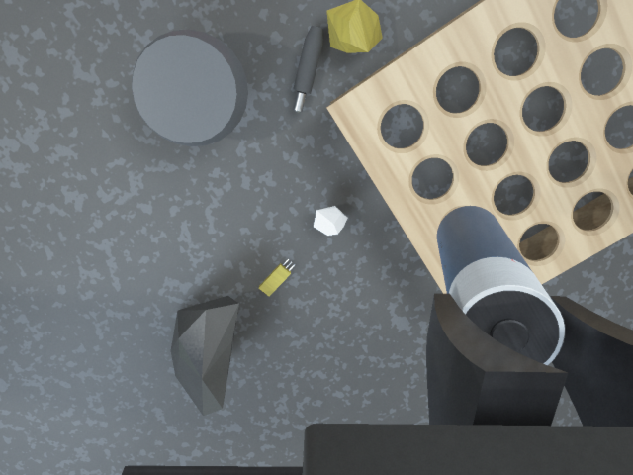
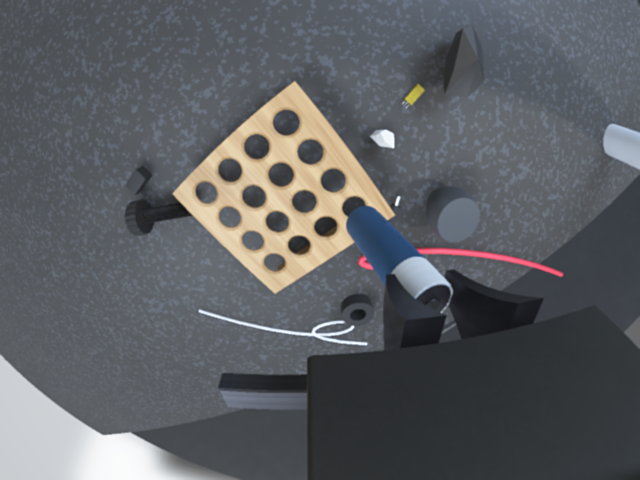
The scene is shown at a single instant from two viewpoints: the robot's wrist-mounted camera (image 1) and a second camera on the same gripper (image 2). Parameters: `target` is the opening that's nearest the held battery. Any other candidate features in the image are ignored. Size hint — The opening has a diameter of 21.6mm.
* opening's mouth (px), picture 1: (433, 179)
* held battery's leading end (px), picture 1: (468, 235)
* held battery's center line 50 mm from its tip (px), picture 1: (492, 294)
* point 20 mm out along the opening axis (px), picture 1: (445, 188)
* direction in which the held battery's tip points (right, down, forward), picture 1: [0.18, -0.29, 0.94]
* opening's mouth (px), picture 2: (333, 181)
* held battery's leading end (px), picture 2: (363, 222)
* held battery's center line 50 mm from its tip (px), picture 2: (406, 274)
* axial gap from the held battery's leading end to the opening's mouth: 83.5 mm
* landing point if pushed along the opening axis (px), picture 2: (345, 178)
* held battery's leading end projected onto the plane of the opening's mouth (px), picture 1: (413, 183)

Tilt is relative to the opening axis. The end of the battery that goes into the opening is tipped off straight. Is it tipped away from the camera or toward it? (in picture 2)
toward

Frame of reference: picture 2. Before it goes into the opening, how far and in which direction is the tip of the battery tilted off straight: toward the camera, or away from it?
5° toward the camera

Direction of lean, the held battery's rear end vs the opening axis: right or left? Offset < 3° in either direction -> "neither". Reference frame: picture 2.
right

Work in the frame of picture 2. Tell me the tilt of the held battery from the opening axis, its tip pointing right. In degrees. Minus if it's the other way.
-12

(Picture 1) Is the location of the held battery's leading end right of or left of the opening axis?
left

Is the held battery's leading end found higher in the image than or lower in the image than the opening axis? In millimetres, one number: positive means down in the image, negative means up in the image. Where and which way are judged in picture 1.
1.6

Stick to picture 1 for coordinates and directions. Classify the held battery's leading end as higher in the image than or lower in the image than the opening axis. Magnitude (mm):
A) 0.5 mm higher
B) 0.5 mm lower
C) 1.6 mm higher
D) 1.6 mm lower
D
